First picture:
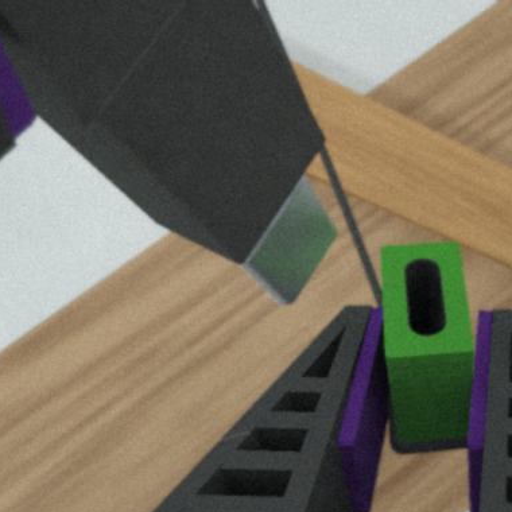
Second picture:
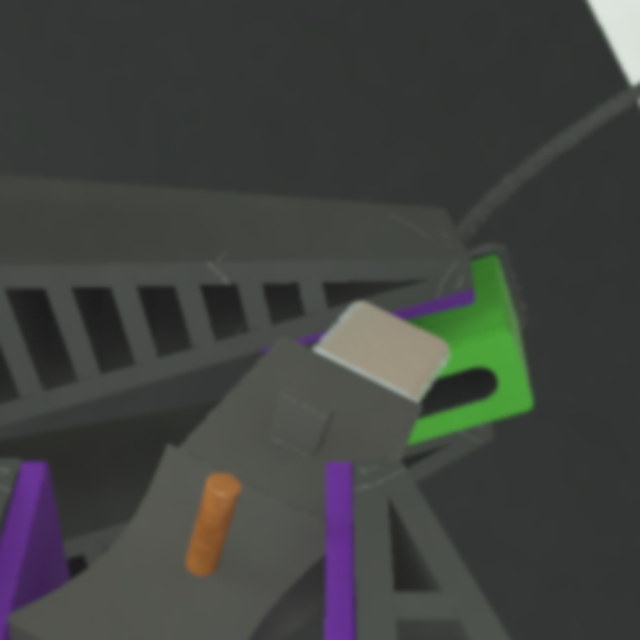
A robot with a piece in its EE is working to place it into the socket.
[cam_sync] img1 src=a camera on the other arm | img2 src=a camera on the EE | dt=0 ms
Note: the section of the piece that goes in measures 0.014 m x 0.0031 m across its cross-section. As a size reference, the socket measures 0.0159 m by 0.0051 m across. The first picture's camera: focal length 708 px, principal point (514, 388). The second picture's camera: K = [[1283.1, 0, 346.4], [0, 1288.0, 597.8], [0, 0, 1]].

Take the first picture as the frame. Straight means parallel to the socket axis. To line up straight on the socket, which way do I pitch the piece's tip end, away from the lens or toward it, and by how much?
Toward the lens, 19.1°
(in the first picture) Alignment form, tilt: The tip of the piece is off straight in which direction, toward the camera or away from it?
The tip is off straight by 19.1° away from the camera.
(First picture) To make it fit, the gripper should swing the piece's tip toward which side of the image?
Left
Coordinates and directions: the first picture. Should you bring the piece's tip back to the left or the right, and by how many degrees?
The left, 11.1°
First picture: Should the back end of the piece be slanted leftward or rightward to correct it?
It should be slanted rightward.
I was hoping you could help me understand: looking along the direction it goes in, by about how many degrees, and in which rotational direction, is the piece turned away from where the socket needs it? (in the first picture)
36.4° clockwise
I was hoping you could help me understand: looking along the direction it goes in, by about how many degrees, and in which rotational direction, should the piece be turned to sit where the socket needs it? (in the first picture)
36.4° counterclockwise
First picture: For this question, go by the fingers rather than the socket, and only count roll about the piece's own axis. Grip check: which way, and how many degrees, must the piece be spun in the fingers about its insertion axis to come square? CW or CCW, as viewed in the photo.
CCW 16.9°
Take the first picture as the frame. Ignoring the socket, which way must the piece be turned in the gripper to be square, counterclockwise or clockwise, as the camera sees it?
It must be turned counterclockwise in the gripper.
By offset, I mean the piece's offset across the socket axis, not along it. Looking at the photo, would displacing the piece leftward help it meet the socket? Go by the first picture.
No
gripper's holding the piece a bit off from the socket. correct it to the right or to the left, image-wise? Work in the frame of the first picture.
to the right
